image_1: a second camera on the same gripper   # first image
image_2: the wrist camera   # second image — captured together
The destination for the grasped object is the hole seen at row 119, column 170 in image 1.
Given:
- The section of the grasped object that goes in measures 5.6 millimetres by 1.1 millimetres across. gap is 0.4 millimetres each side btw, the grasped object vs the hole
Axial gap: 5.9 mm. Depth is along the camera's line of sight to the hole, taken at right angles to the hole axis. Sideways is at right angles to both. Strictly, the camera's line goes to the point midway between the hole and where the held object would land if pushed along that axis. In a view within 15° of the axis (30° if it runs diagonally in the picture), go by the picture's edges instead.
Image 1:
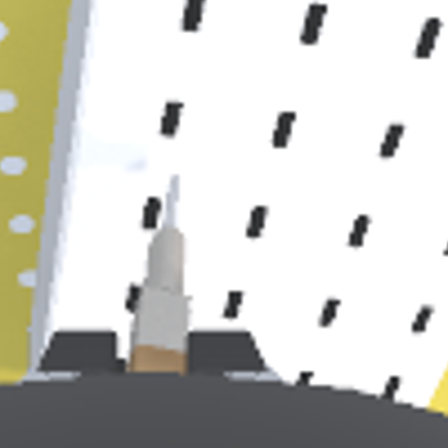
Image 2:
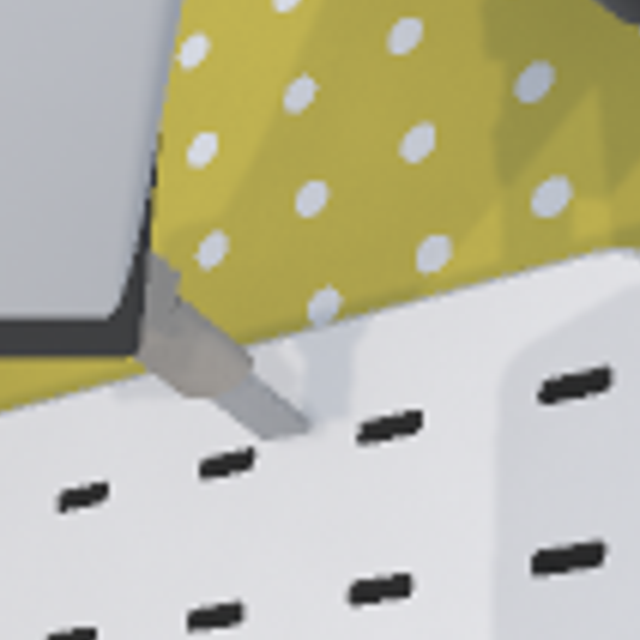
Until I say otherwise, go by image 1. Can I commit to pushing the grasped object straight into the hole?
Not yet. Tilt the grasped object's rear end 6° right, pivoting on its tip. Turn it 3° counterclockwise, as seen from its rear end. Move the grasped object 7 mm closer to the camera. Then slide it straight in.
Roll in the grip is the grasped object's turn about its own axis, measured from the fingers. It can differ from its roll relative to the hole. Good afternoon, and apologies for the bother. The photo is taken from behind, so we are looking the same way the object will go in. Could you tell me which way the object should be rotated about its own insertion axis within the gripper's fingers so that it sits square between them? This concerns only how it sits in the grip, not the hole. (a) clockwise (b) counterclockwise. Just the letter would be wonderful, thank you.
b
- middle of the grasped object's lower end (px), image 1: (172, 187)
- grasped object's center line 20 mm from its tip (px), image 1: (162, 294)
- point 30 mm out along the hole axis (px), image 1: (181, 282)
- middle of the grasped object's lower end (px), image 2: (288, 431)
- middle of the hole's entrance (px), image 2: (389, 427)
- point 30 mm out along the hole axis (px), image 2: (196, 302)
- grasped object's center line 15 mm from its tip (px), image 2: (193, 356)
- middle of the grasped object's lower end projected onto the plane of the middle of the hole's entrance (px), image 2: (323, 453)
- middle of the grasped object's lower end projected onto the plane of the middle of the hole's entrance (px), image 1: (170, 158)
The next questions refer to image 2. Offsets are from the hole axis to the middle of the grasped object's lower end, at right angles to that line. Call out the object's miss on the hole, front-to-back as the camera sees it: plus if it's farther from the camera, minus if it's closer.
+5 mm
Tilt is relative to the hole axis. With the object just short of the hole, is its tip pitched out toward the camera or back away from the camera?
Out toward the camera
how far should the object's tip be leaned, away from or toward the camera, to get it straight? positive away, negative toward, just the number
+4°
